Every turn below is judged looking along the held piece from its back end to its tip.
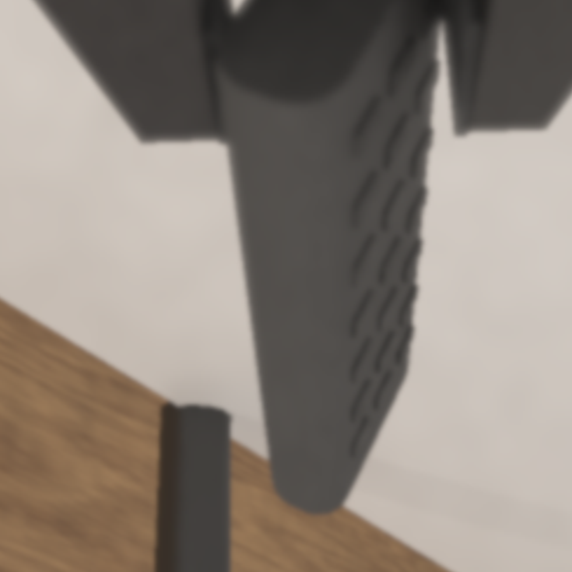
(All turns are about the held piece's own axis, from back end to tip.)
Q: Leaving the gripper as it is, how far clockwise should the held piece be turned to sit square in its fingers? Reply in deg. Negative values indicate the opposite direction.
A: -27
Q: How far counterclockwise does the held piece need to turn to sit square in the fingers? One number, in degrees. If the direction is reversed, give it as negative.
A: 27
